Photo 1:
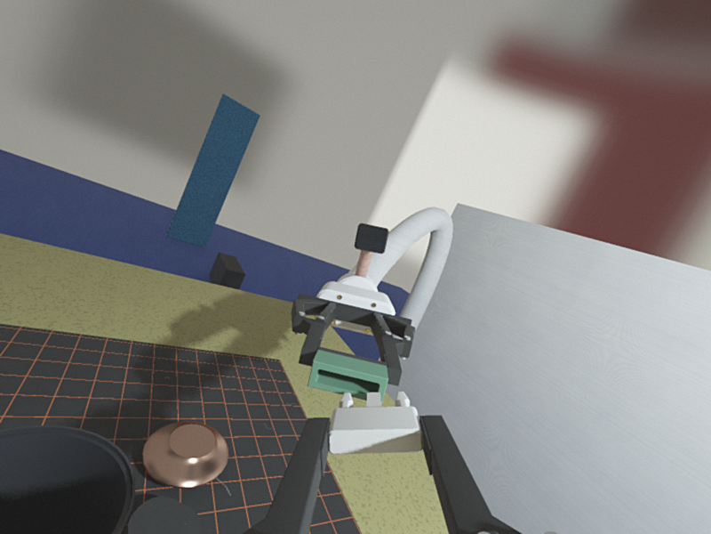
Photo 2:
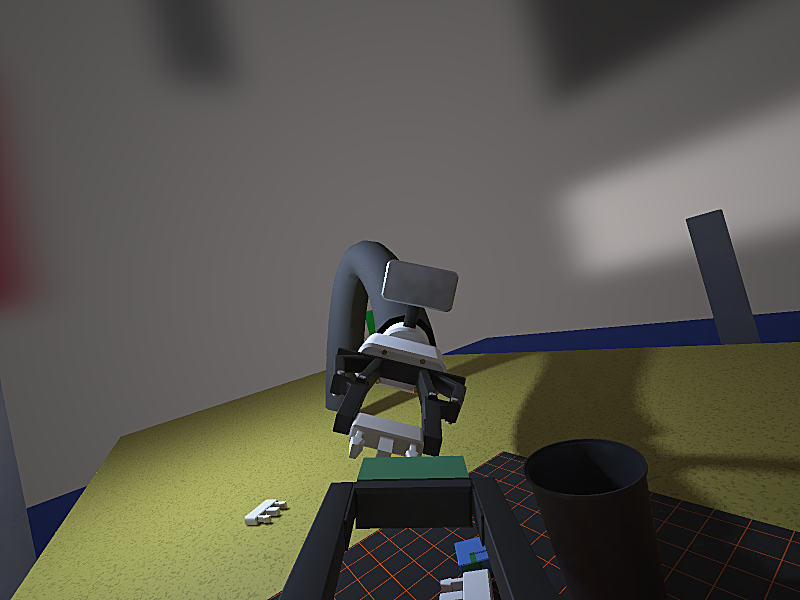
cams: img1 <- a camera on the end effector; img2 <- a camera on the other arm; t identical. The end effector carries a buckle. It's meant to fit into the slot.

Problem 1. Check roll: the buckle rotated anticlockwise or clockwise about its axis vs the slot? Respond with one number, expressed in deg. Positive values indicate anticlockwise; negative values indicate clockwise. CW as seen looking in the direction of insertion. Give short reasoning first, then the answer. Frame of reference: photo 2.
Across its leading end, its midline runs from [350, 450] to [415, 466]
Matched to the slot, that would run from [349, 459] to [416, 458]
So it's rolled about 15° anticlockwise
Final answer: 15
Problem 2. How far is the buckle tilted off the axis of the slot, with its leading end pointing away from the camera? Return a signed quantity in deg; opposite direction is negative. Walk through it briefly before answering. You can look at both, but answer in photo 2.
Leading end at [382, 458]
30 mm back along its center line: [388, 431]
If it were straight, that would be at [388, 431]
The difference has a component of 0.0 px nearer to the camera
At about 1.9 px/mm, that's 0.0 / 1.9 = 0.0 mm
Its back end leans asin(0.0 / 30) = 0° that way
Final answer: 0
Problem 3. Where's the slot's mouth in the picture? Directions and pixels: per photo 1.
[347, 382]
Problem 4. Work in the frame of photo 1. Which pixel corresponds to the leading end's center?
[373, 398]
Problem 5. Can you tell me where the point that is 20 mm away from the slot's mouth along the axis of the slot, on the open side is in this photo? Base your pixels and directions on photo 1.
[344, 402]
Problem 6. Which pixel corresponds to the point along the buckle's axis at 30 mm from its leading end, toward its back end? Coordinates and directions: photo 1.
[375, 435]
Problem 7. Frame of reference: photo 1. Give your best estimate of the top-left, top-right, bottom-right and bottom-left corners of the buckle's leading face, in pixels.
[343, 392], [403, 391], [404, 404], [344, 405]
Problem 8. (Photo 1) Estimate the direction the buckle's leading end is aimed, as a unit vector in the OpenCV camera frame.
[0.02, -0.06, 1.00]
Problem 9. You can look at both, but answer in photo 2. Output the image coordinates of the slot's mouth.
[413, 473]
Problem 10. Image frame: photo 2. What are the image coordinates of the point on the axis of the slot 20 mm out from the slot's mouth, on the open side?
[414, 451]
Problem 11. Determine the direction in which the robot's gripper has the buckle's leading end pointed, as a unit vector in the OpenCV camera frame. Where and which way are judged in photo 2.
[-0.03, 0.01, -1.00]
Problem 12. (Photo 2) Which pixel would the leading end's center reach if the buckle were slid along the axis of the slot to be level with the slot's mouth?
[380, 472]
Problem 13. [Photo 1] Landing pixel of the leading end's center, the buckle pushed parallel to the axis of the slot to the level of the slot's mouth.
[373, 387]
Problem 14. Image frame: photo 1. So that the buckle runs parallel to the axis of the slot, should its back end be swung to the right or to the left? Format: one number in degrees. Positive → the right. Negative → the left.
0
